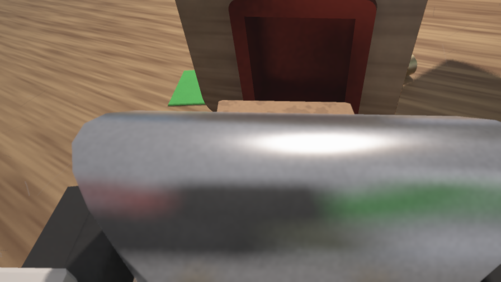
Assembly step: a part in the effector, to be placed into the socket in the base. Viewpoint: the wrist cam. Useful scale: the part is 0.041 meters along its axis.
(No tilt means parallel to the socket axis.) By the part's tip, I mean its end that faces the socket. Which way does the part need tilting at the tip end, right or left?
Right
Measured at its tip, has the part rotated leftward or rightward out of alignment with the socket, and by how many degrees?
Leftward, 18°
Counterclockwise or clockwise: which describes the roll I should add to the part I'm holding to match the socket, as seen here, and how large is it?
Counterclockwise, 7°.
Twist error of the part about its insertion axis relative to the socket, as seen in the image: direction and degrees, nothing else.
clockwise 7°
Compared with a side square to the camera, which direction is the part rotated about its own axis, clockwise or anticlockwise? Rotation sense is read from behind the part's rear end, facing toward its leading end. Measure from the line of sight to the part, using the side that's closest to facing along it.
clockwise
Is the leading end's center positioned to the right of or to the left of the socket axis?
right
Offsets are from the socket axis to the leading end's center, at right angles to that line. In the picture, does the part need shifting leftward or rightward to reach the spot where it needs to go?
It needs shifting leftward.
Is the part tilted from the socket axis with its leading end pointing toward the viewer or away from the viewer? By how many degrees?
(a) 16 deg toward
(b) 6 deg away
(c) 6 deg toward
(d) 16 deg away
b
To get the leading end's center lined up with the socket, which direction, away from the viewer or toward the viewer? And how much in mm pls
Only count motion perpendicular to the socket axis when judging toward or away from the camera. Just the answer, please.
6.9 mm toward
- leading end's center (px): (278, 144)
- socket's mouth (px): (296, 67)
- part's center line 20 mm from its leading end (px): (284, 214)
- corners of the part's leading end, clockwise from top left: (222, 100), (344, 102), (322, 178), (227, 177)
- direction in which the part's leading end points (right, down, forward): [0.01, -0.69, 0.72]
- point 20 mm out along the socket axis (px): (278, 109)
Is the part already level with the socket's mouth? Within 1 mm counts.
no
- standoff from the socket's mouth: 24.3 mm
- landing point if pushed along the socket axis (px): (299, 89)
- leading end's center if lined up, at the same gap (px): (273, 121)
